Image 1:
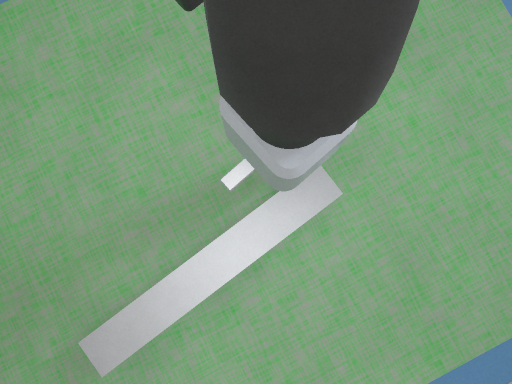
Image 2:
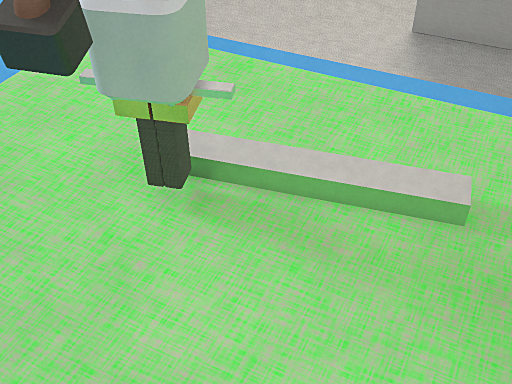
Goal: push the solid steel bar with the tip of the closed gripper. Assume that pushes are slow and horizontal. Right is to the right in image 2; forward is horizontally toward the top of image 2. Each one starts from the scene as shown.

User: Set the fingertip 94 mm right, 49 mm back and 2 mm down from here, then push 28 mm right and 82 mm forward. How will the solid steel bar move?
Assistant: It slides, and turns counterclockwise by about 30° (seen from above).

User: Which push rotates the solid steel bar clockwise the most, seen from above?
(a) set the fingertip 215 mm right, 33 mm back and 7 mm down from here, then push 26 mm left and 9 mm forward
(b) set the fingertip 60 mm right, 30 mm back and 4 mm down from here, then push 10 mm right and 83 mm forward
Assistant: (b)

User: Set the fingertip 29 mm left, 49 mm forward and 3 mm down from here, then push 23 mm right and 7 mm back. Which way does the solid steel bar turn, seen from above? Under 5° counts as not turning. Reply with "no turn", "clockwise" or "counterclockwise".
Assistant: no turn
